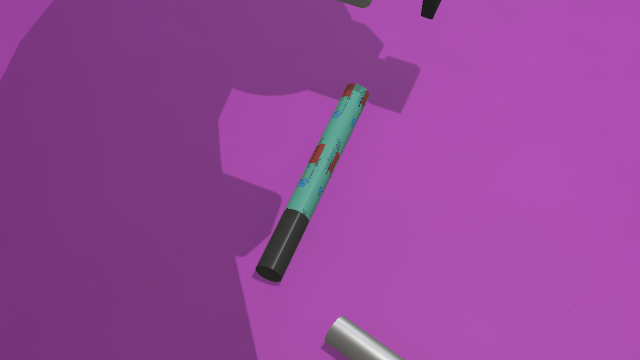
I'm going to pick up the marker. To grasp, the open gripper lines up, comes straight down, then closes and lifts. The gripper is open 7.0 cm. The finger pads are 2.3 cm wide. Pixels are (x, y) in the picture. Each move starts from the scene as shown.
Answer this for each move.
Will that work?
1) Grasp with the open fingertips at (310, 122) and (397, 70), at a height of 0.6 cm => No
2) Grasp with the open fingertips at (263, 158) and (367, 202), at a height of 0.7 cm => Yes
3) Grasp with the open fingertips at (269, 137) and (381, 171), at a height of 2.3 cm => No
